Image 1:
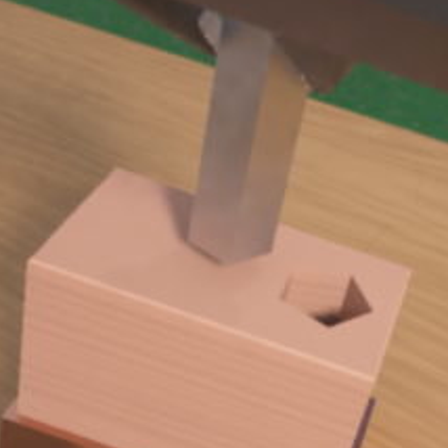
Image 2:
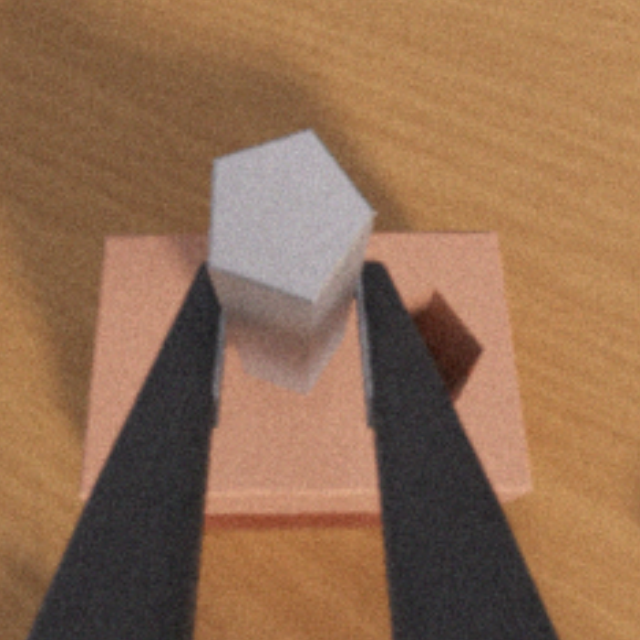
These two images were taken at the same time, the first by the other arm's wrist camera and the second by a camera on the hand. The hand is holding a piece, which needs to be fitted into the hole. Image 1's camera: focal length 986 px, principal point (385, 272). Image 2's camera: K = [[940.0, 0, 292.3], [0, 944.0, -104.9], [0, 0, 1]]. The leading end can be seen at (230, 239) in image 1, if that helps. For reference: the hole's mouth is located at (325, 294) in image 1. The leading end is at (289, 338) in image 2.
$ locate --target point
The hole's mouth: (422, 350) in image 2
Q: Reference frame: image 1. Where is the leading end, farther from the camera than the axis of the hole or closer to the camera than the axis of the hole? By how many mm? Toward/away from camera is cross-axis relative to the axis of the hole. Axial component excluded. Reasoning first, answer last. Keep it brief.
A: Image 1: leading end at (230, 239), hole at (325, 294)
Image 2: leading end at (289, 338), hole at (422, 350)
Let g be the gap along the axis, d the offset away from image 1's camera, and s the offset to the right in image 1
s ≈ -25.4 mm
In image 1 it looks 6.3 mm out along the axis: 0.8 g + 0.61 d + 0.04 s = 6.3
In image 2 it looks -22.2 mm across the axis (right is positive): -0.68 d + 0.73 s = -22.2
Solving: g = 5.0 mm, d = 5.4 mm
So: 5.4 mm farther
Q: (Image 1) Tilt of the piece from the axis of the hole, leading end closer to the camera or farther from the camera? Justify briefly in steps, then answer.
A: If it were straight, the piece would be seen about 54° from end-on
It's seen about 52° from end-on
Its back end leans 54 - 52 = 2° closer to the camera, so its leading end points farther from the camera
So: Farther
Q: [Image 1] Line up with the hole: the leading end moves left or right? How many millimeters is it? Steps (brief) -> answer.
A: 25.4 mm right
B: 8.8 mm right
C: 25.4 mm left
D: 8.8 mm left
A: Leading end at (230, 239), hole at (325, 294)
Gap along the axis ≈ 5.2 mm
Pushed straight in, it lands at (226, 256)
Its miss has a component of 105.3 px left
Scale that way ≈ 4.15 px/mm
Offset = 105.3 / 4.15 = 25.4 mm
So: A
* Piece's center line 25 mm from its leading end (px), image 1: (246, 153)
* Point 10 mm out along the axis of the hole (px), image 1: (335, 262)
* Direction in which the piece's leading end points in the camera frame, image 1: [-0.24, 0.75, 0.61]
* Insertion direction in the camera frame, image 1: [-0.26, 0.78, 0.57]
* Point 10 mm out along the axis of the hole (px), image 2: (428, 339)
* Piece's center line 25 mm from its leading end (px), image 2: (288, 313)
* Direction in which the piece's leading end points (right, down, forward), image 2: [0.00, 0.55, 0.83]
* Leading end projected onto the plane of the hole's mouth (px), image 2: (289, 343)
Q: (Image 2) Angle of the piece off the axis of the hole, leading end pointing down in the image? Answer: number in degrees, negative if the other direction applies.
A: -3
